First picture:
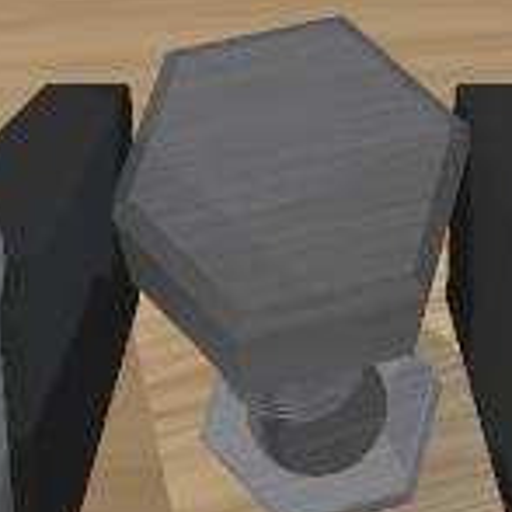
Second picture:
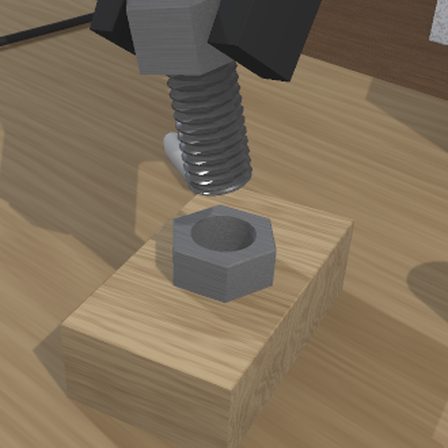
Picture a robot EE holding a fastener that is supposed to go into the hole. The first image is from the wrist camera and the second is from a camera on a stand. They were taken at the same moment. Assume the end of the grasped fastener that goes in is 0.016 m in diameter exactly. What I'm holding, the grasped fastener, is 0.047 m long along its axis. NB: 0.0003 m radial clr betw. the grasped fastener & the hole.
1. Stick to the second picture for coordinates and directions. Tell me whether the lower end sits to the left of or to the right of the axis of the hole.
left
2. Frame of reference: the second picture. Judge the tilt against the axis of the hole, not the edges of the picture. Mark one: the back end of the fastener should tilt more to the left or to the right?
right
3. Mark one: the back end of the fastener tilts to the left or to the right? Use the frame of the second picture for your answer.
left
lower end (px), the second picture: (219, 180)
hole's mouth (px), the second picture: (223, 233)
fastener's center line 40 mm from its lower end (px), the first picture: (292, 197)
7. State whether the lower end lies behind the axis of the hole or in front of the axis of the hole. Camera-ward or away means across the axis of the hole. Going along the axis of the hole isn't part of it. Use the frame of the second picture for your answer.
in front
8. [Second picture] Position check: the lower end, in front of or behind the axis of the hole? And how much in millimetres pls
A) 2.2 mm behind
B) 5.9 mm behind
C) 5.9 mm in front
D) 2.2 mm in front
D
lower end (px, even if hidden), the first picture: (292, 354)
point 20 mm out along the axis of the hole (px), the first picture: (287, 373)
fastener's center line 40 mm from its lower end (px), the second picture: (190, 10)
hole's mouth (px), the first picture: (316, 404)
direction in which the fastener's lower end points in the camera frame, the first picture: [0.00, 0.39, 0.92]
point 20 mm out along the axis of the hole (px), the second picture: (227, 161)
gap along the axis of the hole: 16.3 mm
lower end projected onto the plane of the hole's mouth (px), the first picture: (315, 381)
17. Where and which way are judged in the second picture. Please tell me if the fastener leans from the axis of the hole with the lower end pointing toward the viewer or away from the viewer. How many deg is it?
toward, 0.6°
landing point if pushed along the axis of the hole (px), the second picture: (216, 237)
